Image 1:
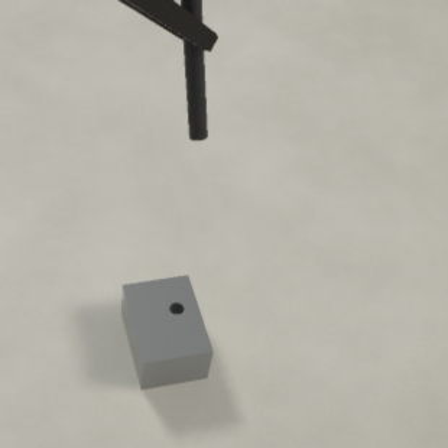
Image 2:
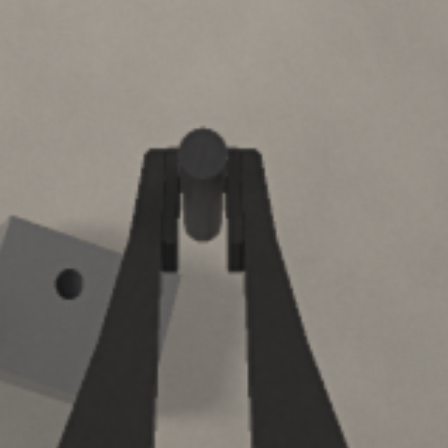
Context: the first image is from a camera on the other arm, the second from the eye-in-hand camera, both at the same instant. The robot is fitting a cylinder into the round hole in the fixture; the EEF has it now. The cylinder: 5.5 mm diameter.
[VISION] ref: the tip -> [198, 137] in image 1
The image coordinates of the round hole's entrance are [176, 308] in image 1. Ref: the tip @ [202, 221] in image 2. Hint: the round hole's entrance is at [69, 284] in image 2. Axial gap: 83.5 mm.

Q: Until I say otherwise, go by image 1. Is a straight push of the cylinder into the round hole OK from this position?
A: No. Swing the cylinder's rear end 10° right and 16° closer to the camera, pivoting on its tip. Then slide it straight in.
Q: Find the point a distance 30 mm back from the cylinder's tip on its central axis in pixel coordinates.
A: [192, 27]
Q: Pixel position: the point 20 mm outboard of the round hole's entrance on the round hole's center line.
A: [181, 275]
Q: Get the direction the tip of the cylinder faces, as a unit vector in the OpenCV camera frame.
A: [0.09, 0.76, 0.64]
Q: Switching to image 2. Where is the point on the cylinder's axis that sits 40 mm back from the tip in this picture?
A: [202, 158]
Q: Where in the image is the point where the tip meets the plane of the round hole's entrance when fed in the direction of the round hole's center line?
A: [69, 287]
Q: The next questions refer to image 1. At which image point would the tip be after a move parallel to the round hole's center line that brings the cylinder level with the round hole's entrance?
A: [175, 309]
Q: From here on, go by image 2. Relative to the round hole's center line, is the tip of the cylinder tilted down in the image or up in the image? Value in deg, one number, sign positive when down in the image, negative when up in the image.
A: 1
